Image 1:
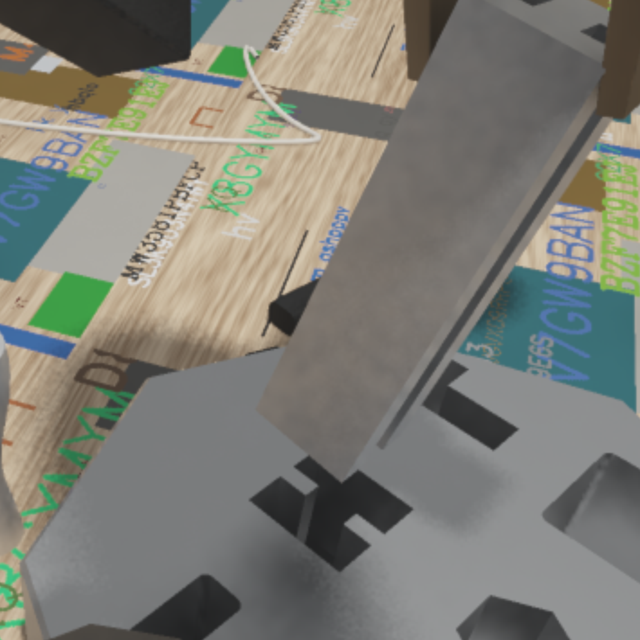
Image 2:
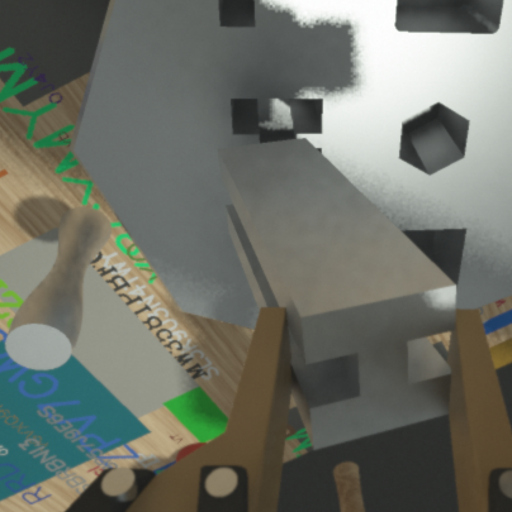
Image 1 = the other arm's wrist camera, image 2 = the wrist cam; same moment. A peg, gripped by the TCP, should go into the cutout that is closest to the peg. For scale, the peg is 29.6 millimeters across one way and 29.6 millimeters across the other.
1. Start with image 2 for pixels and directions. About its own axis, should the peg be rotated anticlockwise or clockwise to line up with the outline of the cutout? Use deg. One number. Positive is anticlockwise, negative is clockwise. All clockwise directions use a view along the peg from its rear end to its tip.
-4
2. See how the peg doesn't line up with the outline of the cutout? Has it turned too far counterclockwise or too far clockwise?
counterclockwise
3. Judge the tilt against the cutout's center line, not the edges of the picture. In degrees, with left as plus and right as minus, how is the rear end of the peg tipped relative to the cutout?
-10°
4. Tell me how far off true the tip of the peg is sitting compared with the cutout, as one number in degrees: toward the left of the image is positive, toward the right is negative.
10°
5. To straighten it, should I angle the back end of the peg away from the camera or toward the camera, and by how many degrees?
Away from the camera, 8 degrees
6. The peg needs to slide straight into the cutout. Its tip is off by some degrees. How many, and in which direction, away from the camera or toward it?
8 degrees, away from the camera.
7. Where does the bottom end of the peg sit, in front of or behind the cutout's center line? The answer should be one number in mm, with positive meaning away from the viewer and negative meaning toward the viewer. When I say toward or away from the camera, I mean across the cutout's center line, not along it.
2.2
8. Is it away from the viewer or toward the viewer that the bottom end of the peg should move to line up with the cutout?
Toward
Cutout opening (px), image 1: (330, 504)
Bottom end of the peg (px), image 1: (328, 422)
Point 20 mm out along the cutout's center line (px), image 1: (342, 458)
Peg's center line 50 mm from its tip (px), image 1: (411, 281)
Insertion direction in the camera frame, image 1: [0.00, 0.73, 0.68]
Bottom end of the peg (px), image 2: (266, 185)
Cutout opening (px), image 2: (278, 141)
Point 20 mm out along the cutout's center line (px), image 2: (280, 163)
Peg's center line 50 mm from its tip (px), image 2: (301, 240)
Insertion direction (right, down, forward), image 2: [-0.16, -0.53, 0.83]
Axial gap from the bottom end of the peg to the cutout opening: 31.8 mm
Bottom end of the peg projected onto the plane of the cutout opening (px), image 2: (264, 147)
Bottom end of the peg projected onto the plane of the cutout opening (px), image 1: (311, 498)
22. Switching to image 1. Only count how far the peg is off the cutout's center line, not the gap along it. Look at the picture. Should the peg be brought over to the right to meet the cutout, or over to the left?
right
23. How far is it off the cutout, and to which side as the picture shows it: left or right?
5.8 mm to the left
